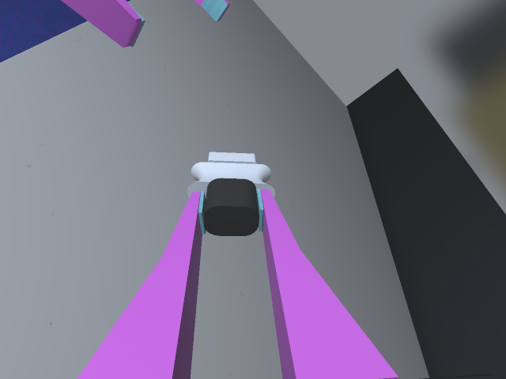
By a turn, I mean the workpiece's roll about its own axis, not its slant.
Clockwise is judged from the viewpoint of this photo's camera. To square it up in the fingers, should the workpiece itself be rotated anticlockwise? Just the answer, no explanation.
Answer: Yes
